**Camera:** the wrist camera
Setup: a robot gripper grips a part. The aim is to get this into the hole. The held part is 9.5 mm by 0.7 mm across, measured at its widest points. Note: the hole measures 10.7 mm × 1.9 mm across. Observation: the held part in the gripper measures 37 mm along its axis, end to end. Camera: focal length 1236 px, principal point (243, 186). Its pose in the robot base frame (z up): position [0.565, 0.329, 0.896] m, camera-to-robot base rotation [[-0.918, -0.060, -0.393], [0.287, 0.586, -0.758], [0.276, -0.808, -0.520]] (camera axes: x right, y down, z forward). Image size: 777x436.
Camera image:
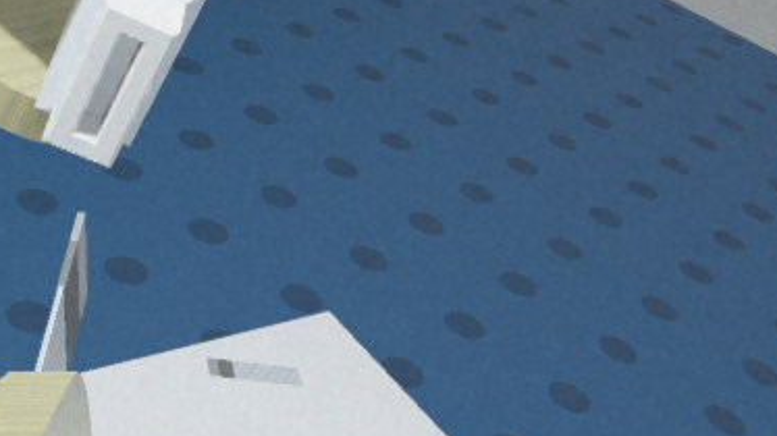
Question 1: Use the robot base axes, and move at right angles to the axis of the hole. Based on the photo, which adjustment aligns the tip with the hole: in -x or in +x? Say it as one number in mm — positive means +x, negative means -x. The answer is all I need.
1.8

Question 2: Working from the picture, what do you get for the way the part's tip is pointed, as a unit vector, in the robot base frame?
[-0.34, -0.94, 0.07]

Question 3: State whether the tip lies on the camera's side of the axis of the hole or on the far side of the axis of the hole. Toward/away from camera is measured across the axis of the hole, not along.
Far side

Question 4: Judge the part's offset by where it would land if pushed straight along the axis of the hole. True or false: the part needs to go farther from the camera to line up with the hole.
False

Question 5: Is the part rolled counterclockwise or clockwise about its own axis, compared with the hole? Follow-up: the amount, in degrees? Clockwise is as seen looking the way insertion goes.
22° counterclockwise

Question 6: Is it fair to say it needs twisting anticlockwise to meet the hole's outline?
No

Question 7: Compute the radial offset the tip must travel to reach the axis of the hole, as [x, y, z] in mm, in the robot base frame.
[1.8, 0.5, 16.4]

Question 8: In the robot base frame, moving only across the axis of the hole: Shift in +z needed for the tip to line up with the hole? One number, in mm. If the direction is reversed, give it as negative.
16.4
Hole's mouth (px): (107, 90)
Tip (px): (82, 254)
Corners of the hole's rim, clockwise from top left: (121, 35), (143, 45), (95, 141), (74, 133)
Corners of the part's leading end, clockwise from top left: (77, 212), (85, 212), (87, 294), (79, 293)
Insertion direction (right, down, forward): [0.06, -0.58, 0.81]
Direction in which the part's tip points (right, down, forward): [0.06, -0.58, 0.81]
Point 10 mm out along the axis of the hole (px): (88, 157)
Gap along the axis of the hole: 1.9 mm
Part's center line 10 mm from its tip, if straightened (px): (62, 329)
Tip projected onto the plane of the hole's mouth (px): (85, 241)
